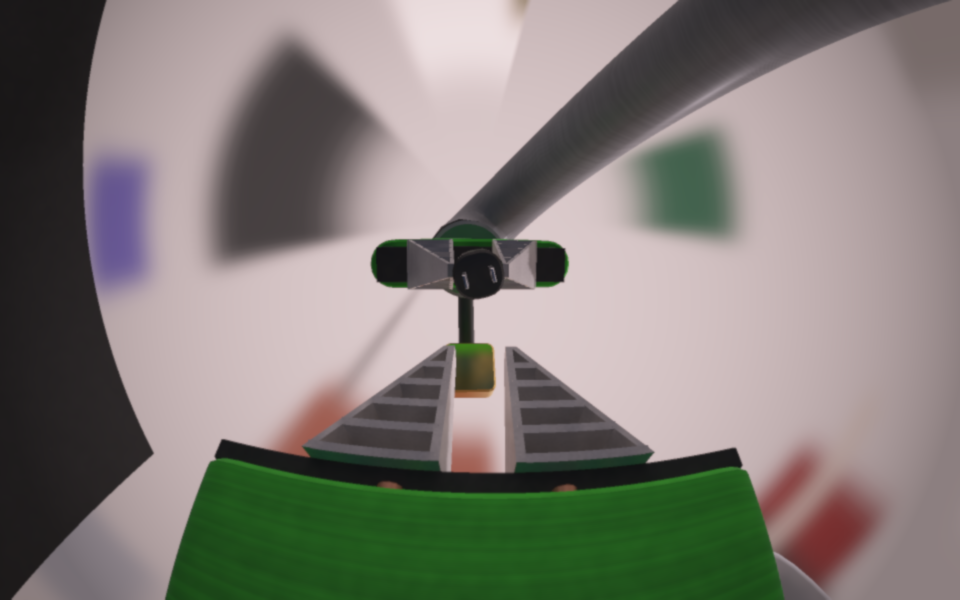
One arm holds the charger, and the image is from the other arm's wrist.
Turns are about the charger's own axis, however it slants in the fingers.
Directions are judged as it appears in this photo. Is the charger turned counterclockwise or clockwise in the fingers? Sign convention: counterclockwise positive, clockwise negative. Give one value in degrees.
+14
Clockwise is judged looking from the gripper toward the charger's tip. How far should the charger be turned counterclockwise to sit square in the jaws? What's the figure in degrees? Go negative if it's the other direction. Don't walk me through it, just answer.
+14
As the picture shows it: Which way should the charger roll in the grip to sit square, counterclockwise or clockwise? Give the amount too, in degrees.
clockwise, 14°
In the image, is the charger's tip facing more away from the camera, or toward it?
toward
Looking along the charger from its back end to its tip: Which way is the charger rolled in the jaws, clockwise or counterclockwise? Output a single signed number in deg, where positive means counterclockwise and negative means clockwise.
-14
